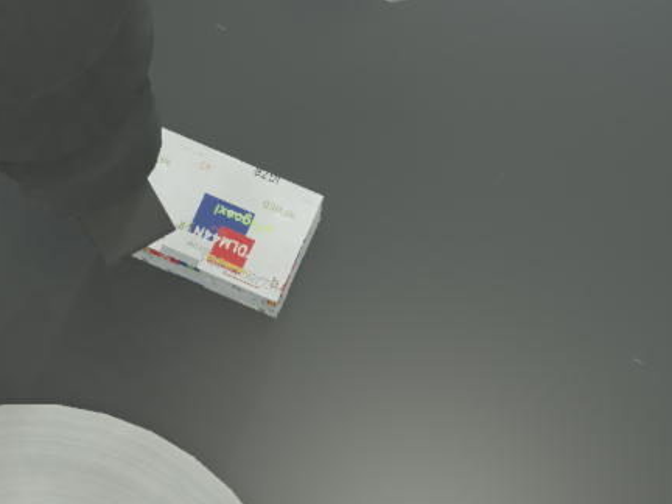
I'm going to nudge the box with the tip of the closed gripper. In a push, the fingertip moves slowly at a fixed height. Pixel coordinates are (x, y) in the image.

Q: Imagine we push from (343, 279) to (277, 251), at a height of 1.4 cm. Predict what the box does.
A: It slides along with almost no turn.
